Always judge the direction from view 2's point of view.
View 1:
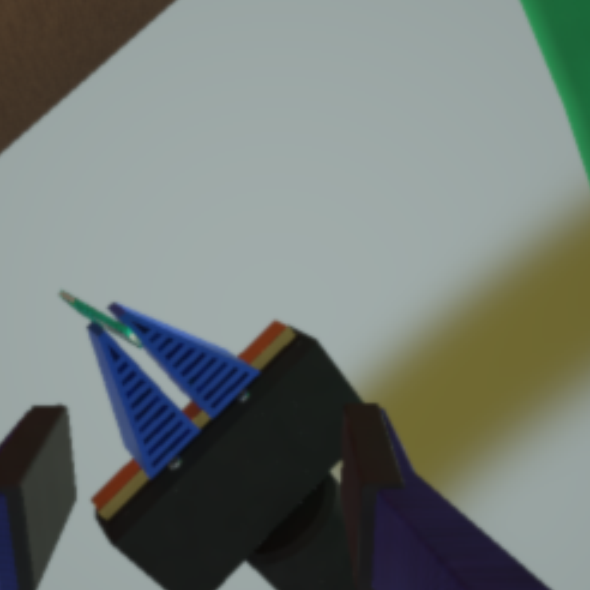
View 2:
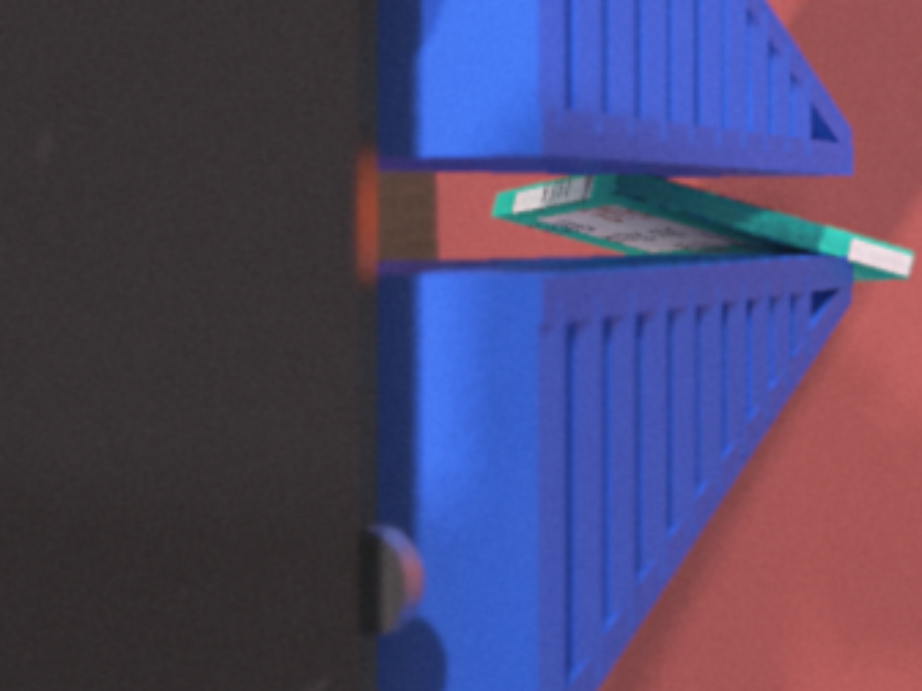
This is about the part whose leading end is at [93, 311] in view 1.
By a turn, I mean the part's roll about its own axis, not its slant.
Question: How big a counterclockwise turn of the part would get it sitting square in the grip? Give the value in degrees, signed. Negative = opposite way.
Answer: 15
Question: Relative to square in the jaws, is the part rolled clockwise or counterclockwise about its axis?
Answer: Clockwise
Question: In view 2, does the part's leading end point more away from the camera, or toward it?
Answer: Away
